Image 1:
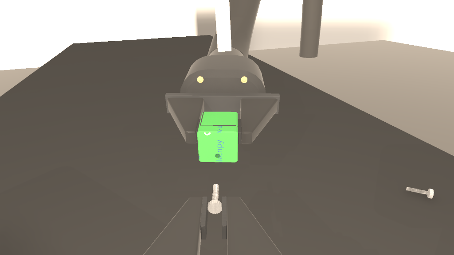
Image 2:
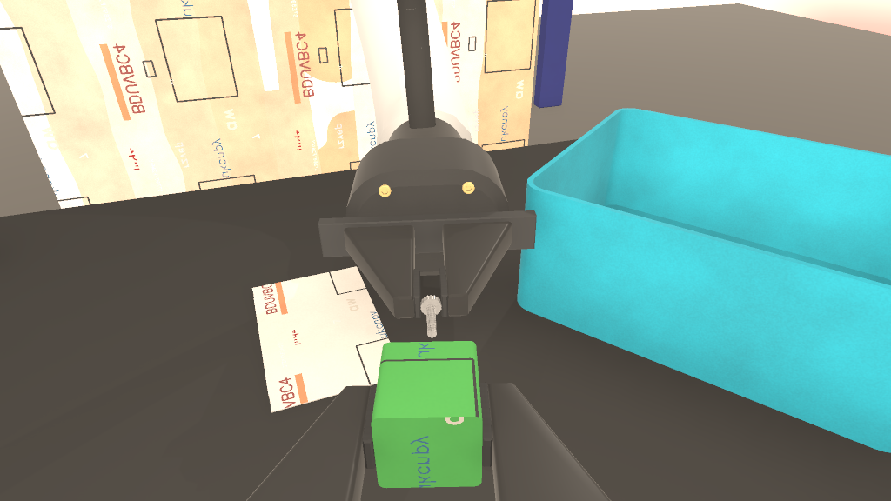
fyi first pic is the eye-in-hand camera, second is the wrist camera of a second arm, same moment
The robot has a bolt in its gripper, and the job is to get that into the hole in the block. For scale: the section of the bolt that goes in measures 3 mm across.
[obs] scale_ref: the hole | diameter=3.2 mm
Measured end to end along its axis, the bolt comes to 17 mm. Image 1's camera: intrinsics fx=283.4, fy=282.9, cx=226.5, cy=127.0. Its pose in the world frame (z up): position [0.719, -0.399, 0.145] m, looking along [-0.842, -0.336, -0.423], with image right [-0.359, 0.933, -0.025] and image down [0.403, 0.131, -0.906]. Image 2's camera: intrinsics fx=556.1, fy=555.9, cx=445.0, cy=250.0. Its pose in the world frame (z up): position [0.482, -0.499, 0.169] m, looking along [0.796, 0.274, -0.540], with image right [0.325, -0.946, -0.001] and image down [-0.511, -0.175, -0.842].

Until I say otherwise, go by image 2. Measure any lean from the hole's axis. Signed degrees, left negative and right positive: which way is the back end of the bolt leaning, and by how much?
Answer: -2°
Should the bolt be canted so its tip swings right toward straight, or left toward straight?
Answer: Left
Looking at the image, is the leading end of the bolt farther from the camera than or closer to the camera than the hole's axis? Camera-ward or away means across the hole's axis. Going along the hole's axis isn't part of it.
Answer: farther
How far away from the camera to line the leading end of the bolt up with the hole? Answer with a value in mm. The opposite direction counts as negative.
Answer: -1.1
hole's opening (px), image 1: [217, 155]
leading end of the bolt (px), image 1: [215, 185]
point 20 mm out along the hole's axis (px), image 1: [215, 176]
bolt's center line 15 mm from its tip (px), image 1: [215, 205]
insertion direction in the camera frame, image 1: [0.03, -0.49, 0.87]
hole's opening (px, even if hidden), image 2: [432, 390]
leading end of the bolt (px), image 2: [432, 334]
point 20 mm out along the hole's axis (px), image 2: [433, 344]
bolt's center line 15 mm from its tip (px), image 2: [431, 306]
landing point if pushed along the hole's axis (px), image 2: [430, 393]
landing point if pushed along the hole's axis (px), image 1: [218, 157]
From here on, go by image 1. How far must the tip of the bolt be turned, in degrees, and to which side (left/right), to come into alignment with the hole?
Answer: 2 degrees, right
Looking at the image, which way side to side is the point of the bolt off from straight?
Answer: Left
